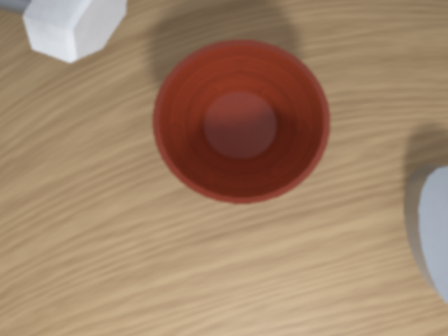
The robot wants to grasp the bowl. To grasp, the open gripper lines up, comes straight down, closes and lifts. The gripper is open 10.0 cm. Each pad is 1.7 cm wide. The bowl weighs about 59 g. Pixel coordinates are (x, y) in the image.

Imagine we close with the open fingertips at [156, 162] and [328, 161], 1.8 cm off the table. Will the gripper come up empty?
No
